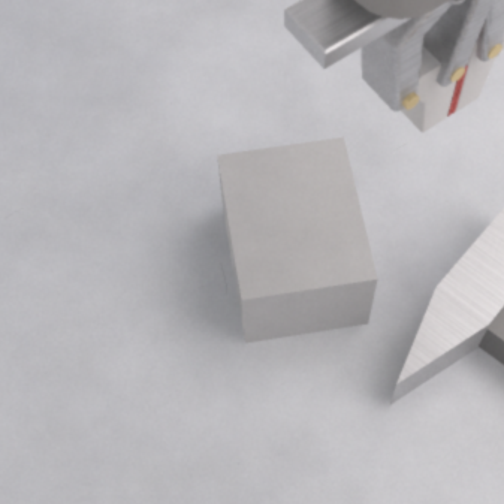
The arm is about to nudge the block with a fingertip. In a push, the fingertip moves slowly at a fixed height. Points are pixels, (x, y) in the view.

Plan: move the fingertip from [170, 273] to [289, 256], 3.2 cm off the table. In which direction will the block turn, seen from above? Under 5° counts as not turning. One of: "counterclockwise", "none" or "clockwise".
counterclockwise
